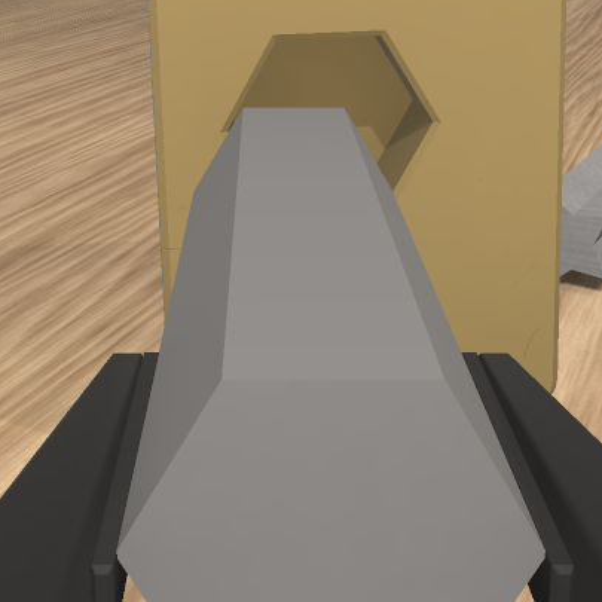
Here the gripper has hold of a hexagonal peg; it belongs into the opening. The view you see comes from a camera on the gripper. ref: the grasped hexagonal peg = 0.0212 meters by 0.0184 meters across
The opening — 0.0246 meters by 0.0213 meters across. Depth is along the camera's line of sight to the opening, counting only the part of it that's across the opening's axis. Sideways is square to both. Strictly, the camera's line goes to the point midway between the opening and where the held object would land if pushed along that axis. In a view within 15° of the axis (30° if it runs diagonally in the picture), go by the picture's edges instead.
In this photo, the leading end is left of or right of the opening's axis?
Left
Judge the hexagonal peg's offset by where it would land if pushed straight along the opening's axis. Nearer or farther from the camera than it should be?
farther
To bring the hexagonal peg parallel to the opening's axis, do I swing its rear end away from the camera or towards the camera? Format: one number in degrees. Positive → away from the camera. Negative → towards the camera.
2
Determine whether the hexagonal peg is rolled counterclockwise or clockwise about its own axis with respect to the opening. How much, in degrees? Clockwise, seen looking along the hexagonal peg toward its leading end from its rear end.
2° clockwise
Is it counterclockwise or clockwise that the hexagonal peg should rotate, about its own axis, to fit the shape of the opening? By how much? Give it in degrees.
2° counterclockwise
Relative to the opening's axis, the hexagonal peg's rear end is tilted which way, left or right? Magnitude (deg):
3° left
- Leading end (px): x=293, y=191
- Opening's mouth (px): x=331, y=127
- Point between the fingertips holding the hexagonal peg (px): x=309, y=377
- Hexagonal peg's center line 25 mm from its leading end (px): x=302, y=280
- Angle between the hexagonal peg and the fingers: 0°
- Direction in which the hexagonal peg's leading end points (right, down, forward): [0.00, -0.17, 0.99]
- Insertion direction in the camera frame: [-0.06, -0.19, 0.98]
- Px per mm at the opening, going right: 8.5
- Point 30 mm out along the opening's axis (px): x=373, y=211
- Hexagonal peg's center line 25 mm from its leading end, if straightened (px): x=320, y=285
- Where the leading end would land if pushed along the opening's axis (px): x=283, y=158
